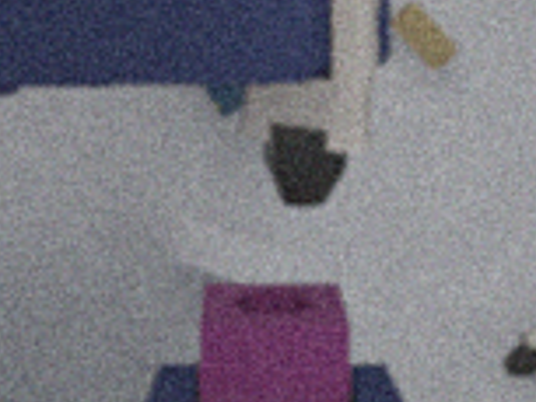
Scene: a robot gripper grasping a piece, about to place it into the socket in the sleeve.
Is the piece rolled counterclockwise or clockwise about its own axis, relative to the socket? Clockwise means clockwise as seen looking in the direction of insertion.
clockwise
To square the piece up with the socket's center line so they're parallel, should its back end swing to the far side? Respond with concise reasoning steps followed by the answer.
If it were straight, the piece would be seen about 76° from end-on
It's seen about 71° from end-on
Its back end leans 76 - 71 = 5° to the near side, so its tip points to the far side
=> yes
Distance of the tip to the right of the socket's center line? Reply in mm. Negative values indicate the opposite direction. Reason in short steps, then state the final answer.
Tip at [301, 200], socket at [273, 303]
Gap along the axis ≈ 16.4 mm
Pushed straight in, it lands at [301, 304]
Its miss has a component of 28.0 px right
Scale that way ≈ 6.45 px/mm
Offset = 28.0 / 6.45 = 4.3 mm
=> 4.3
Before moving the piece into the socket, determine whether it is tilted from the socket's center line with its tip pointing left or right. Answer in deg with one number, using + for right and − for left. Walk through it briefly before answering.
Tip at [301, 200]
10 mm back along its center line: [305, 138]
If it were straight, that would be at [302, 136]
The difference has a component of 3.0 px right
At about 6.61 px/mm, that's 3.0 / 6.61 = 0.5 mm
Its back end leans asin(0.5 / 10) = 3° that way, so its tip points left
=> -3
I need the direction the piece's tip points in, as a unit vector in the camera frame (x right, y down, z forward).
[-0.04, 0.97, 0.23]
